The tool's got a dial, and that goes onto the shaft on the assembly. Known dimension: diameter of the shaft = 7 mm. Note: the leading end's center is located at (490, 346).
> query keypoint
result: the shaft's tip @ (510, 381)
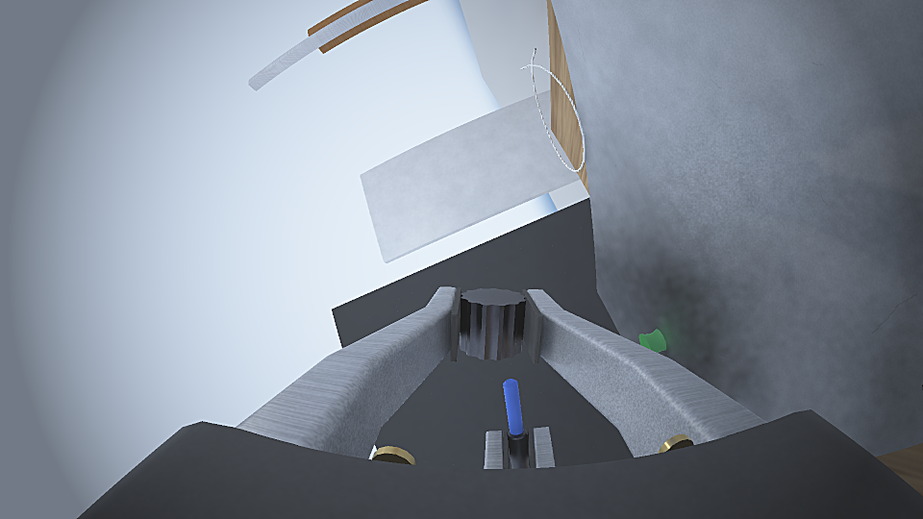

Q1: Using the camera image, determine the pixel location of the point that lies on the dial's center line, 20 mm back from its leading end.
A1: (493, 303)
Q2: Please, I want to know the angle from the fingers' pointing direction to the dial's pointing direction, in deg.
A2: 90°
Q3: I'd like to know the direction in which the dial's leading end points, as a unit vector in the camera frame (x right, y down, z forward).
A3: [-0.03, 0.99, 0.15]
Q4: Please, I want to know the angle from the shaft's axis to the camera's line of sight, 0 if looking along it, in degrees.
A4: 60°
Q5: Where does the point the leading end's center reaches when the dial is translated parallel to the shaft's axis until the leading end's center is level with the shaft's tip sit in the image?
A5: (497, 387)
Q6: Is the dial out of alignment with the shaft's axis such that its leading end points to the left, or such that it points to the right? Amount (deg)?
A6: Left, 11°
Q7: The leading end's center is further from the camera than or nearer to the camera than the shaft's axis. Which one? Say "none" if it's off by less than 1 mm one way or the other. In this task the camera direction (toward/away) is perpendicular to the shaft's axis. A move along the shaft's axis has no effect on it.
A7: Nearer
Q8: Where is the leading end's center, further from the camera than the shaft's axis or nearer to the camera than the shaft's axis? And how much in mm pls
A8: Nearer, 3.7 mm
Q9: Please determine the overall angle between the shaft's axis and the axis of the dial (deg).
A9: 11°
